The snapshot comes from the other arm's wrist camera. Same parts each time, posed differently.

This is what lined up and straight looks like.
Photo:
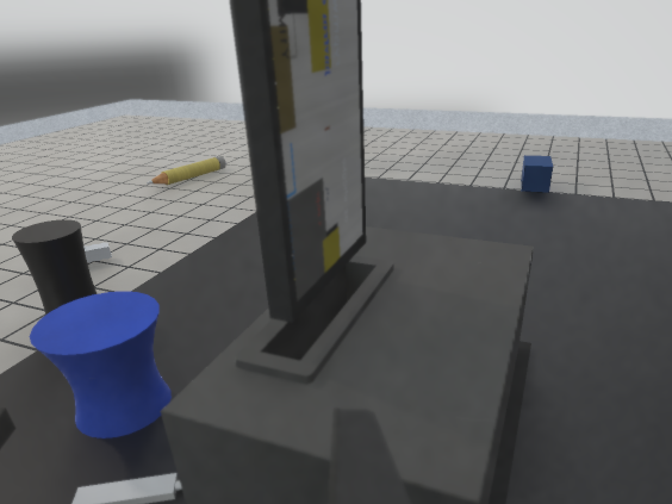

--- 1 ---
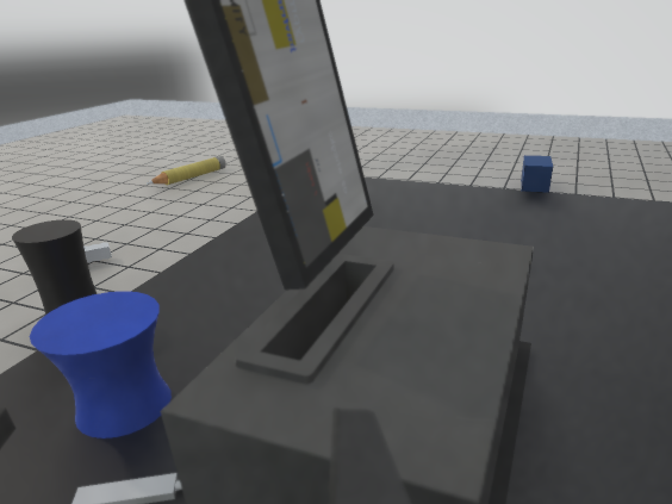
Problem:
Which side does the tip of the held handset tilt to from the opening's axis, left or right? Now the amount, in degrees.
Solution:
12° right
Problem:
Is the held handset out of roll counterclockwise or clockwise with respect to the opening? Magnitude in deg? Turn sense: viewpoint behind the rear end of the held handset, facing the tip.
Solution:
0°
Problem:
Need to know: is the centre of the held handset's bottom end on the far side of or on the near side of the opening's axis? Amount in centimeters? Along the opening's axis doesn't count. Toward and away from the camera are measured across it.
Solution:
0.80 cm to the far side
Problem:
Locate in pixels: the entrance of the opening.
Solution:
(326, 302)
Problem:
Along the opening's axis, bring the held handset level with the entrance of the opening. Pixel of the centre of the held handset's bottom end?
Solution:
(337, 290)

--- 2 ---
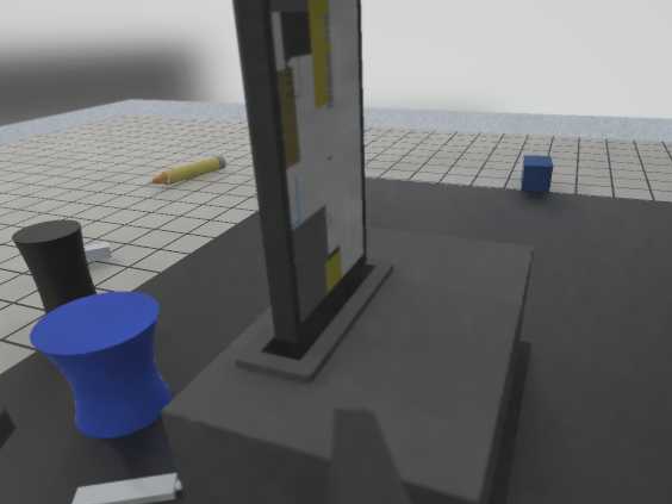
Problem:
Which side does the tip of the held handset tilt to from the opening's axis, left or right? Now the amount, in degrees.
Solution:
0°
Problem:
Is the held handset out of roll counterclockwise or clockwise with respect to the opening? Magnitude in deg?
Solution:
0°
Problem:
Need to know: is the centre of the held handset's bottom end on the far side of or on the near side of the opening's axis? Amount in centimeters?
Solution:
0.29 cm to the far side
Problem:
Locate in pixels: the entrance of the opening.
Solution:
(326, 302)
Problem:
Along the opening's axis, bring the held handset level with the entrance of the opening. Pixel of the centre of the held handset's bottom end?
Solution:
(327, 298)

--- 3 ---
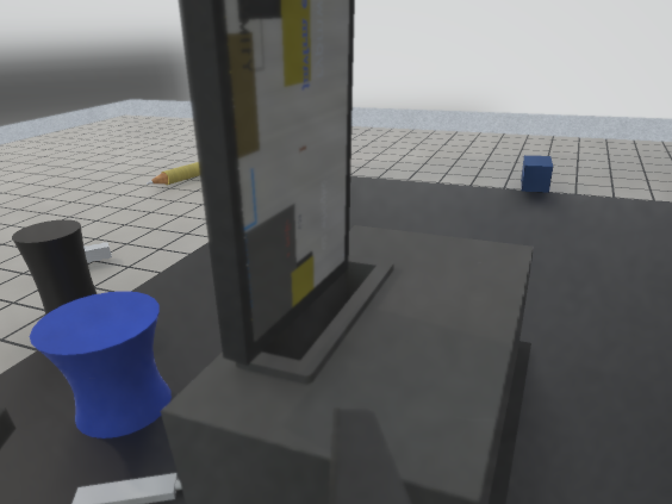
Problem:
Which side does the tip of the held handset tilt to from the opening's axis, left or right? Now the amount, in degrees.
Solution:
3° left
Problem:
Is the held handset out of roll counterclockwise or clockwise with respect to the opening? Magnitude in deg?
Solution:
3° clockwise
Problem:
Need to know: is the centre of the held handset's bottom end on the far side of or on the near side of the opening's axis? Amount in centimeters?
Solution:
1.79 cm to the near side
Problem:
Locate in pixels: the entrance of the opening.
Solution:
(326, 302)
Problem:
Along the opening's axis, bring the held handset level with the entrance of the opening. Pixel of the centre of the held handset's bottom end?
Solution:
(297, 334)

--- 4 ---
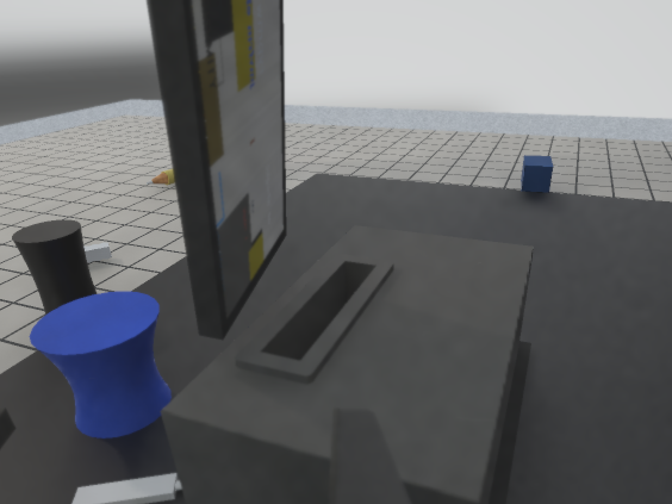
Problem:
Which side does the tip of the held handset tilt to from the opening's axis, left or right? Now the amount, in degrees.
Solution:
4° left
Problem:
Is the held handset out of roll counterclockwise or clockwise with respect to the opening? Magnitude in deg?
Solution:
10° counterclockwise
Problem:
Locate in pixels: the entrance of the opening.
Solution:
(326, 302)
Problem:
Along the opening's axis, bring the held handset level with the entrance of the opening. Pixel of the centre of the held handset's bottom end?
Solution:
(252, 304)

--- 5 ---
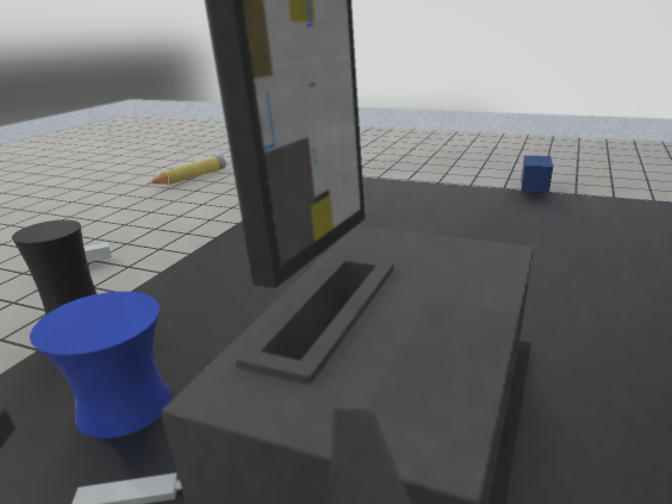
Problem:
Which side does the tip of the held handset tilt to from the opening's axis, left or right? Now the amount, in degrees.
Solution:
2° right
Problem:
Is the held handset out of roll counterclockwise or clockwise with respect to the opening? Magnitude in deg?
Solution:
3° clockwise
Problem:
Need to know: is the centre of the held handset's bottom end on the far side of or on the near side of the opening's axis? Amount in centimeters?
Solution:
0.34 cm to the near side
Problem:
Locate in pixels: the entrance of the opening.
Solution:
(326, 302)
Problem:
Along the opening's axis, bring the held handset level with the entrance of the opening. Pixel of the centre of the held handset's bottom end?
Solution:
(321, 308)
